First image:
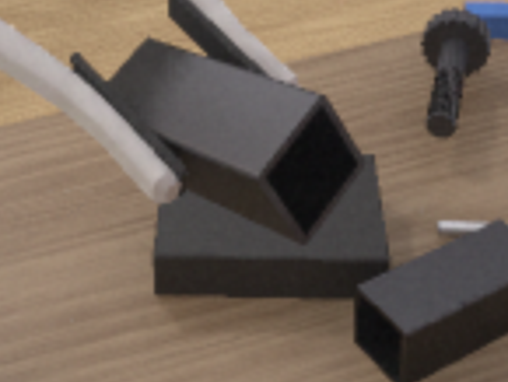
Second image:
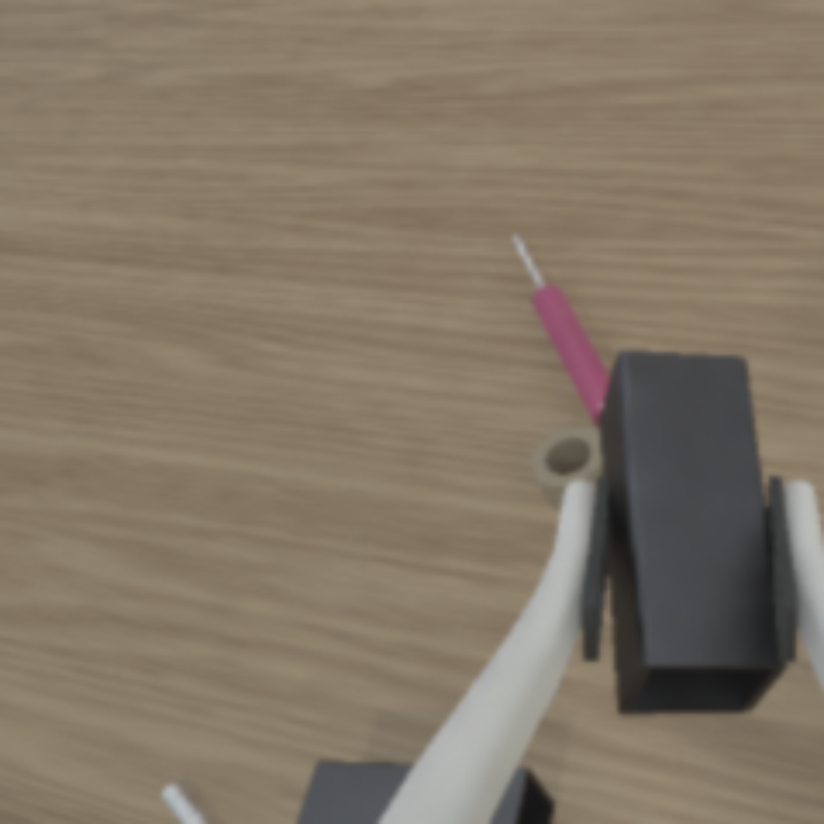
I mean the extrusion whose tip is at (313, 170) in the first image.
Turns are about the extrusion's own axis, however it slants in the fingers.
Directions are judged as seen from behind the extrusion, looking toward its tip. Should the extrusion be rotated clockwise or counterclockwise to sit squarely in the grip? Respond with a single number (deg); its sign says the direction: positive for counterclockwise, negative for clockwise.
13
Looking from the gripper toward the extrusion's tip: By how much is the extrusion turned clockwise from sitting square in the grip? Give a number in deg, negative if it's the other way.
13
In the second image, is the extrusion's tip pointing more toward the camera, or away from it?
away
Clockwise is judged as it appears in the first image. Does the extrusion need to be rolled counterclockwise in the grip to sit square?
no
